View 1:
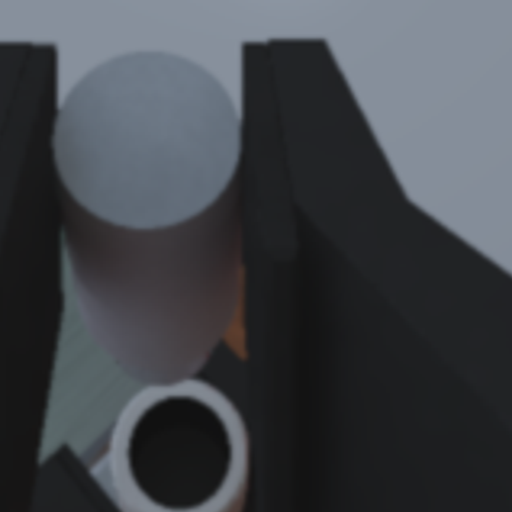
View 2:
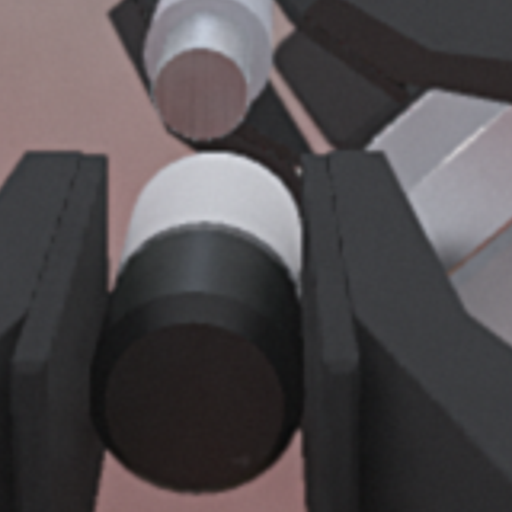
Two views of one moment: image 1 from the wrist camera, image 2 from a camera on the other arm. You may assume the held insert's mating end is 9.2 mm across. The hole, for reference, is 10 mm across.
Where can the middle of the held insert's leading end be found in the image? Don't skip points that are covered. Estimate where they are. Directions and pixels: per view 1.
(161, 331)
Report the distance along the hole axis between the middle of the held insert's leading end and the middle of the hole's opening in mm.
20.0 mm
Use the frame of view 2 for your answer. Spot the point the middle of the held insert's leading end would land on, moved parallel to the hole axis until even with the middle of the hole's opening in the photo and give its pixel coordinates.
(184, 177)
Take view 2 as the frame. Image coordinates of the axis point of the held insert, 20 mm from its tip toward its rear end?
(212, 32)
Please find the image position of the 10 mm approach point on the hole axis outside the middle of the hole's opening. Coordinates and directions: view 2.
(222, 182)
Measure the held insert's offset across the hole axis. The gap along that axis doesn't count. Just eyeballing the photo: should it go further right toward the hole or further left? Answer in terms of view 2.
It should go further right.
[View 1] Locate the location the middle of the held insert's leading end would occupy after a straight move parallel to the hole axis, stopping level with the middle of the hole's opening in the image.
(166, 396)
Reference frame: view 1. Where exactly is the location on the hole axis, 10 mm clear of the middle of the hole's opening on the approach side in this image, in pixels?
(178, 423)
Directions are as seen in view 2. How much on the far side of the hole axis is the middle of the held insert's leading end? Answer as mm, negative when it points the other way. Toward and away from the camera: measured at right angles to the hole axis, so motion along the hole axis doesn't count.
-4.0
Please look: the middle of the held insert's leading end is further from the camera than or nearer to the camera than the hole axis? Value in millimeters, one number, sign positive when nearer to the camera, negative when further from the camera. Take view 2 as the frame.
+4.0
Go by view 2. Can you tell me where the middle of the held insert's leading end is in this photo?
(201, 93)
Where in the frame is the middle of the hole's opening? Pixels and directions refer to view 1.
(179, 451)
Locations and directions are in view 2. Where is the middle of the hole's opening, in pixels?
(215, 232)
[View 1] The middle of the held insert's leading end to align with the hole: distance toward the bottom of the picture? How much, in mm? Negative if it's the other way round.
+4.9
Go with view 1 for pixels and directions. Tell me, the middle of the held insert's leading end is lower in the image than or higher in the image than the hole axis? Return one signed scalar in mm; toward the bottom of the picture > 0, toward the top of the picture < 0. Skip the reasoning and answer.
-4.9
